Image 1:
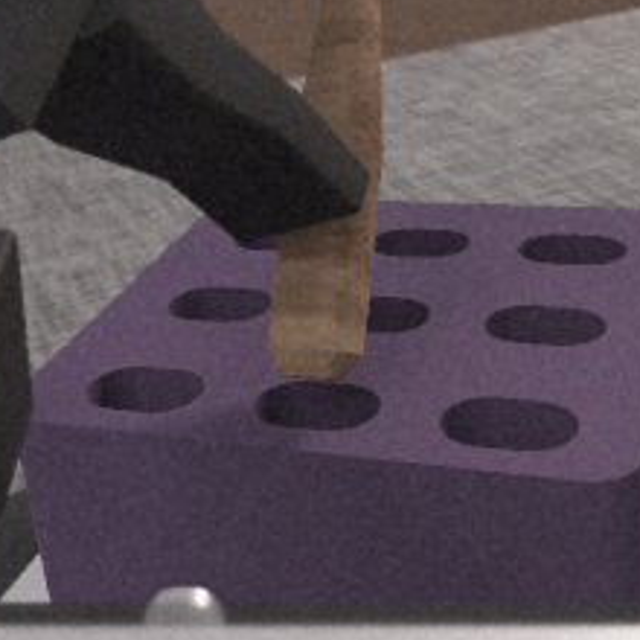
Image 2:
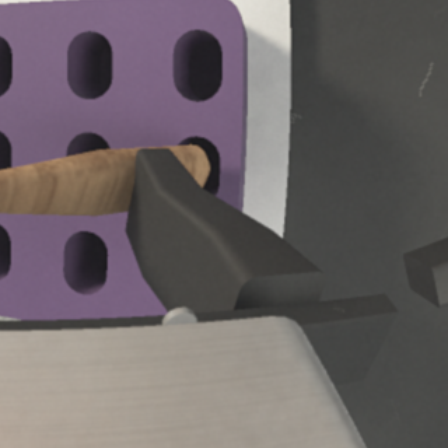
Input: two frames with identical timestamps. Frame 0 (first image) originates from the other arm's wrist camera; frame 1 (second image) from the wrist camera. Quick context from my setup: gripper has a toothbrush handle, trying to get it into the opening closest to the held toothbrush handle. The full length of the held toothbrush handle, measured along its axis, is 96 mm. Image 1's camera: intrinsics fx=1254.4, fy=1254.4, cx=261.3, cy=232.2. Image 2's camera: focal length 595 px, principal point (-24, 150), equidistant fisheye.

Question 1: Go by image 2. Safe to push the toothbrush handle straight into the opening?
Not yet. Swing the toothbrush handle's tail end 33.7 degrees right, pivoting on its leading end. Roll it 26.6 degrees counterclockwise, as seen from its tail end. Shift the toothbrush handle 1.5 mm left. Then guide it straight in.
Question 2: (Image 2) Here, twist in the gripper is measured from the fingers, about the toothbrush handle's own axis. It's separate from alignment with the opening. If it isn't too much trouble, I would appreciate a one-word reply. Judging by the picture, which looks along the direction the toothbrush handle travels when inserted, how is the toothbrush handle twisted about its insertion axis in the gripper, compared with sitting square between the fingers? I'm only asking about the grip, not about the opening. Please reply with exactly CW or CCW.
CW
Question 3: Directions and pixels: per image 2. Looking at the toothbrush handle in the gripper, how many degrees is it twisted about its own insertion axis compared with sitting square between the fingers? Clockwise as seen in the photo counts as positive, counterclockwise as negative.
27.1°
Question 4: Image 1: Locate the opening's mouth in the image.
(316, 405)
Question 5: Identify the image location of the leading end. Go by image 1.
(312, 378)
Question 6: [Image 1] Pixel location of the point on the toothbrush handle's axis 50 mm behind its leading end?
(345, 57)
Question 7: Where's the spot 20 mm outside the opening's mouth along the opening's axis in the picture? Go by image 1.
(303, 286)
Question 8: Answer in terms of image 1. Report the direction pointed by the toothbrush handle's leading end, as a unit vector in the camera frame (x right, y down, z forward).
[-0.11, 0.98, -0.16]
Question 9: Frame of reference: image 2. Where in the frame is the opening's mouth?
(195, 172)
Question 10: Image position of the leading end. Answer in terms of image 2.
(198, 173)
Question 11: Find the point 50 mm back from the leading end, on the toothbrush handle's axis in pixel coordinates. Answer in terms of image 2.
(46, 188)
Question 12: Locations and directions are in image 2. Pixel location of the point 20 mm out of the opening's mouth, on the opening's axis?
(185, 181)
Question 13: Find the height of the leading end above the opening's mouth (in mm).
5.5 mm
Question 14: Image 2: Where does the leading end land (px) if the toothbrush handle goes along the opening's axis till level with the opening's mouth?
(200, 171)
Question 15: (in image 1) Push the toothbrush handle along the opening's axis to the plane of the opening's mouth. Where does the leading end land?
(315, 410)
